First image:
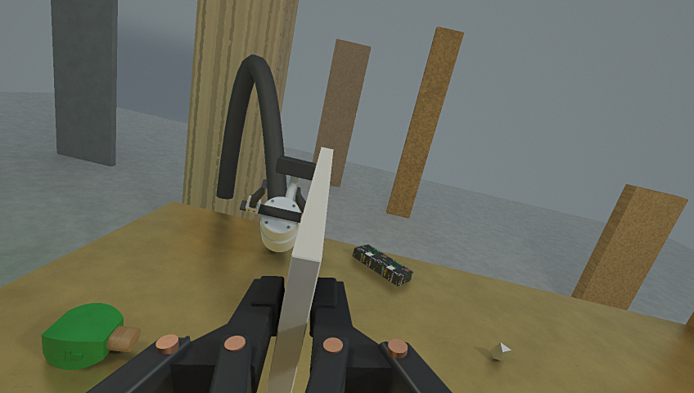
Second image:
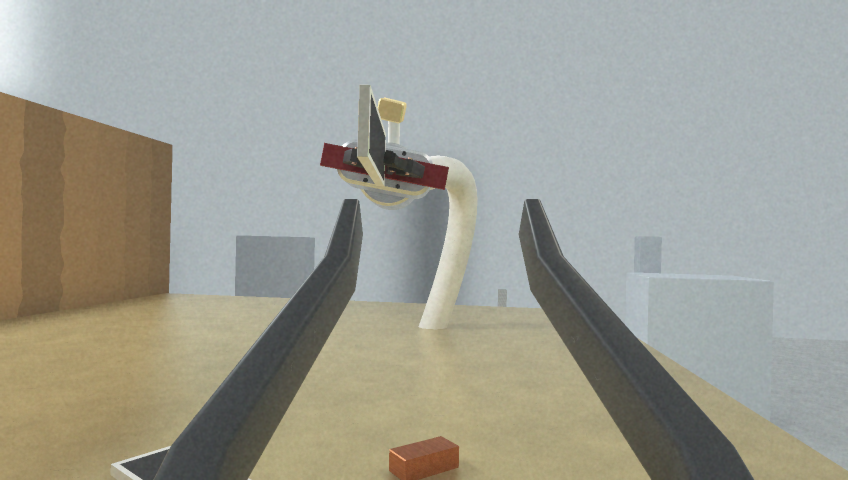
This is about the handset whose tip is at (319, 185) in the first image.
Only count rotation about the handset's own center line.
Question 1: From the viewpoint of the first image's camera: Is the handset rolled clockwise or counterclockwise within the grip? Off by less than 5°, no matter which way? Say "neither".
clockwise
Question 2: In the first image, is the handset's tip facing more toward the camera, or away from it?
away
